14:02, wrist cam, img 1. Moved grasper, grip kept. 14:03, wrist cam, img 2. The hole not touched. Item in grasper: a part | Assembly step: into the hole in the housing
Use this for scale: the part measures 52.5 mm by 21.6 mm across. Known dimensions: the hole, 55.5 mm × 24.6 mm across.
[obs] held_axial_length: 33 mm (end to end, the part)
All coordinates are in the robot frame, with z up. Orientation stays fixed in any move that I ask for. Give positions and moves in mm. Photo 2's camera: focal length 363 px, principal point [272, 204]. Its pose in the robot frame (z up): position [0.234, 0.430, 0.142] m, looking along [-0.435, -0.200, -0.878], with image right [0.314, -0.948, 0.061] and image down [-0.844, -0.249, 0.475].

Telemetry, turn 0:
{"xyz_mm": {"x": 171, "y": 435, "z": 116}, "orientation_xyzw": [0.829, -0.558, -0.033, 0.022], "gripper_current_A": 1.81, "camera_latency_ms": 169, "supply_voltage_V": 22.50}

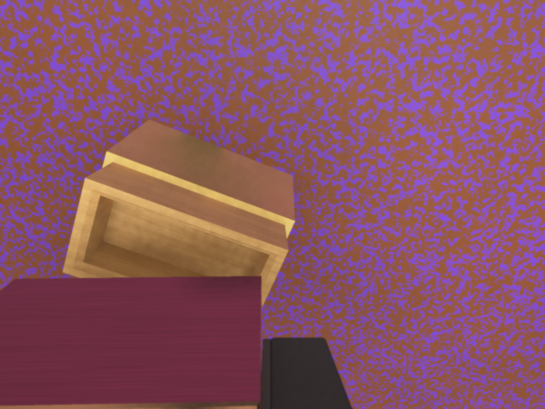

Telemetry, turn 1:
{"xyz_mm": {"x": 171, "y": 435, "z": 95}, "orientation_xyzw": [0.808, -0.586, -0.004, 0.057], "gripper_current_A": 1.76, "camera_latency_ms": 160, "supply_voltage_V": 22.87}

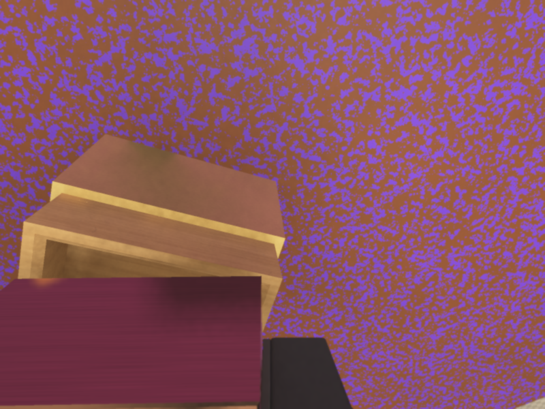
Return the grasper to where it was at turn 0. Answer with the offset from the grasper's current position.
{"x": 0, "y": 0, "z": 21}
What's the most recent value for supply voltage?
22.87 V
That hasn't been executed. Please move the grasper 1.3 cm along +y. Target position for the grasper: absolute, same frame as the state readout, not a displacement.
{"x": 171, "y": 448, "z": 95}
